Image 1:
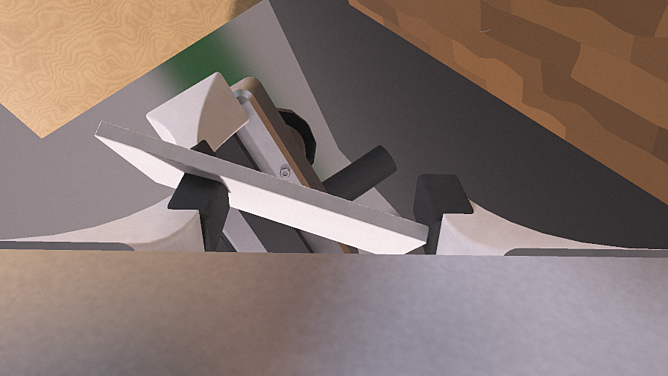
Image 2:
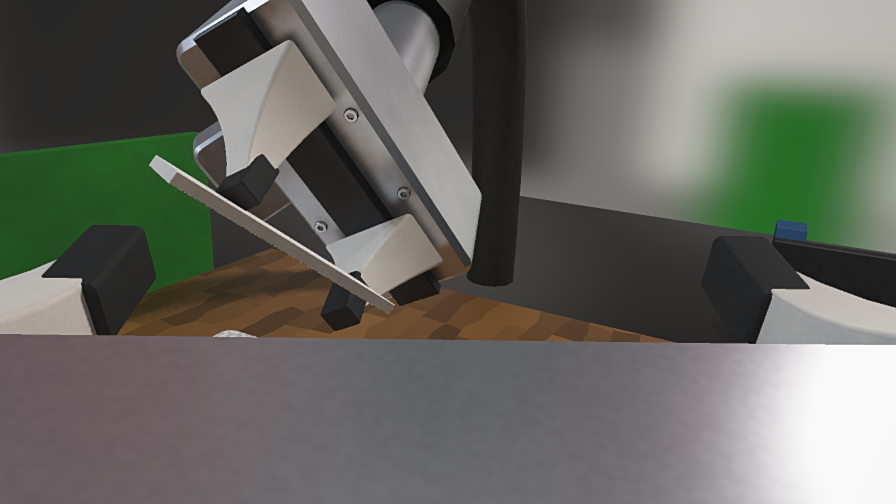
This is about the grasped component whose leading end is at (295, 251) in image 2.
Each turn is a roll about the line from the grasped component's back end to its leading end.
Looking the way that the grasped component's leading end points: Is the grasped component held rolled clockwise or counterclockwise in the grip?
clockwise
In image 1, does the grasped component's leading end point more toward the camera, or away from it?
away
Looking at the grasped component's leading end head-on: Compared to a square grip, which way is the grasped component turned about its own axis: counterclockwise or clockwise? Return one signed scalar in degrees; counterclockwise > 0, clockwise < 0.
+17.2
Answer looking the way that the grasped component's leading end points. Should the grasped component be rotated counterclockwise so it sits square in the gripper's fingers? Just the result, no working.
yes
